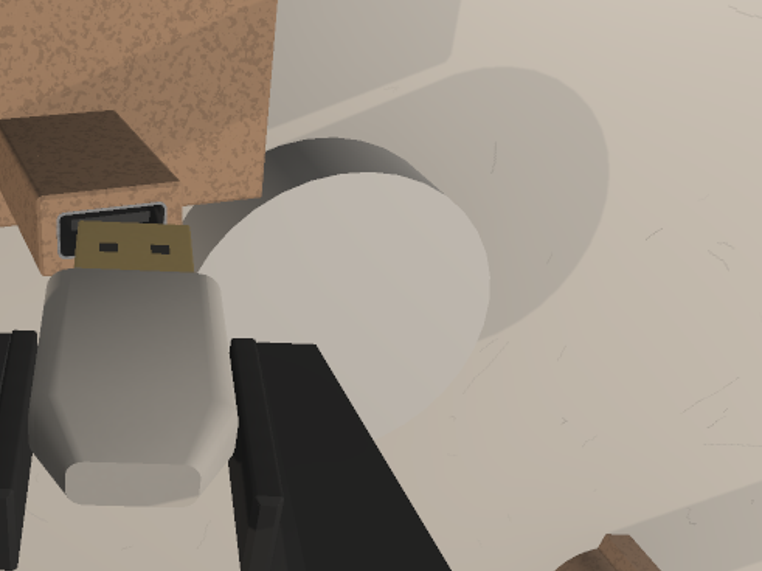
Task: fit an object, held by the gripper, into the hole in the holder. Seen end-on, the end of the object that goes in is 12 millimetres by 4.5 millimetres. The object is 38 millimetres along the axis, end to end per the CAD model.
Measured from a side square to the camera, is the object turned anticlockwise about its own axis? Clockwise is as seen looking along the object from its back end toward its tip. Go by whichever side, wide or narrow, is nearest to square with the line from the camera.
no
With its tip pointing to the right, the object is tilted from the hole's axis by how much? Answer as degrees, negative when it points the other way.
17
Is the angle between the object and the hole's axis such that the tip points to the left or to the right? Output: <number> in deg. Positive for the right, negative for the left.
17
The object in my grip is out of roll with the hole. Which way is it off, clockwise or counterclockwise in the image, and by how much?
Clockwise, by 2°.
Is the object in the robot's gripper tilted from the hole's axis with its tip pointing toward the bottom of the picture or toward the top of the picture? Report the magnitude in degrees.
4° up
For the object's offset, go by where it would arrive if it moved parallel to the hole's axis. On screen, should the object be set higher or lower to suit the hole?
lower
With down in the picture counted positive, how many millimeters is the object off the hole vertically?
-2.9 mm
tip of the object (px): (133, 240)
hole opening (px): (112, 230)
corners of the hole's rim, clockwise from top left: (58, 215), (164, 203), (163, 244), (60, 257)
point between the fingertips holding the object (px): (132, 370)
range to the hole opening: 11.1 cm
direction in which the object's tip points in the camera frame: [-0.02, -0.60, 0.80]
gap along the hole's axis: 9.2 mm
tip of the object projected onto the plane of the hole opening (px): (110, 207)
